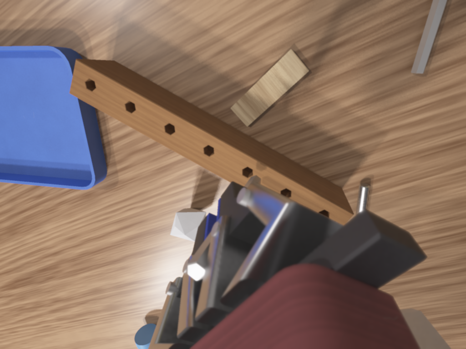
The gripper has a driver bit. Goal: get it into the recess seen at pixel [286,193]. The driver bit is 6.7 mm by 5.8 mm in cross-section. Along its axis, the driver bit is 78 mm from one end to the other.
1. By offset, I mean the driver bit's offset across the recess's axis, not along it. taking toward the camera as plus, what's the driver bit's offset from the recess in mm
+9 mm
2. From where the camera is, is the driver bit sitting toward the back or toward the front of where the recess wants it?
front
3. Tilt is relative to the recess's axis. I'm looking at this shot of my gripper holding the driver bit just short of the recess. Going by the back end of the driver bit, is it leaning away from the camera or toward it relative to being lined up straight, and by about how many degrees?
Toward the camera, 3°
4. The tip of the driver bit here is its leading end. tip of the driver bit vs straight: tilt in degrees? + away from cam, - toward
+3°
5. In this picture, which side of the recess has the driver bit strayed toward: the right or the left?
It has strayed toward the left.
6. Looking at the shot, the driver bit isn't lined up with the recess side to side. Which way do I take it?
Right
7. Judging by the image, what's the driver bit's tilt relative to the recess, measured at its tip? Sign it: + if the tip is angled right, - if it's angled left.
7°
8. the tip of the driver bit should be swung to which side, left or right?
left
